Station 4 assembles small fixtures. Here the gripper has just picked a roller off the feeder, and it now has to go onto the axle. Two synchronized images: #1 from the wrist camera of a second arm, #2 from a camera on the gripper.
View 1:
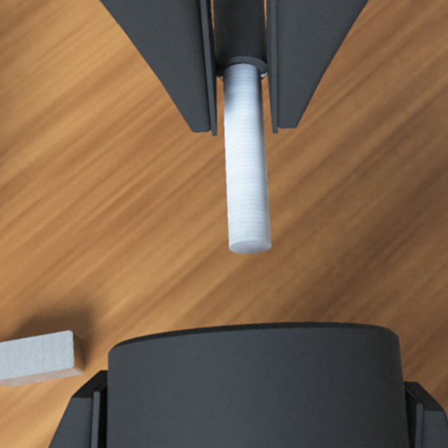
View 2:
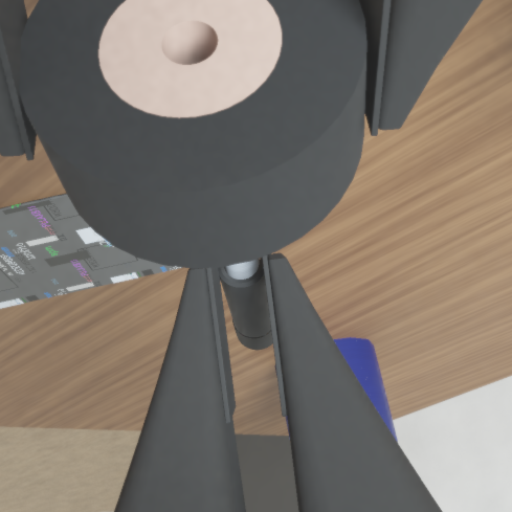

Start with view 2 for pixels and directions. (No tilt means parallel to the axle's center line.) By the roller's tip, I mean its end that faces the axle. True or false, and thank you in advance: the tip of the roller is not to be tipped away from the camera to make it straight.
False
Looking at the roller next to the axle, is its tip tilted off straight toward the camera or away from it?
Its tip is tilted off toward the camera.
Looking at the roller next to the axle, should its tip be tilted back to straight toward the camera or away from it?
Its tip should be tilted back away from the camera.
